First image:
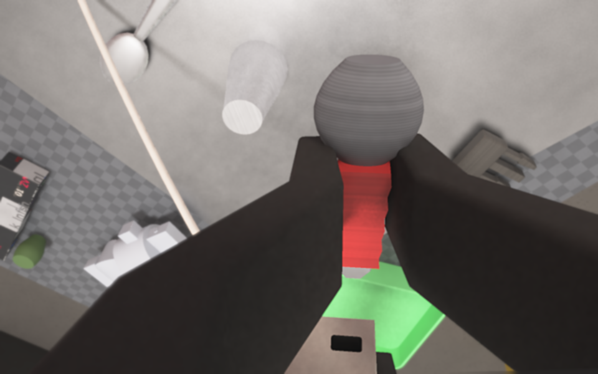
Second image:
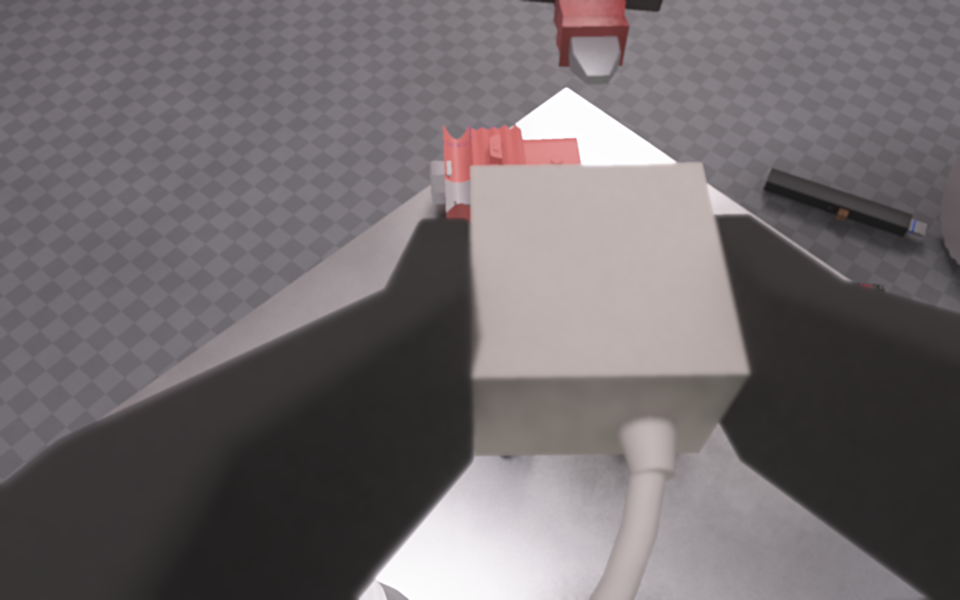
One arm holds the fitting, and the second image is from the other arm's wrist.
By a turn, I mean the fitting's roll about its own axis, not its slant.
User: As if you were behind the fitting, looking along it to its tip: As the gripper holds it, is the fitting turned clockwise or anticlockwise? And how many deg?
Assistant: clockwise, 6°
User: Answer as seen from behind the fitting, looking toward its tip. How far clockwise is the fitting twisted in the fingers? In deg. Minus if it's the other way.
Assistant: 6
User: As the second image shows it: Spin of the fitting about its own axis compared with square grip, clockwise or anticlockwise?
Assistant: anticlockwise
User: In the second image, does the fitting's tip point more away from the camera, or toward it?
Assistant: toward
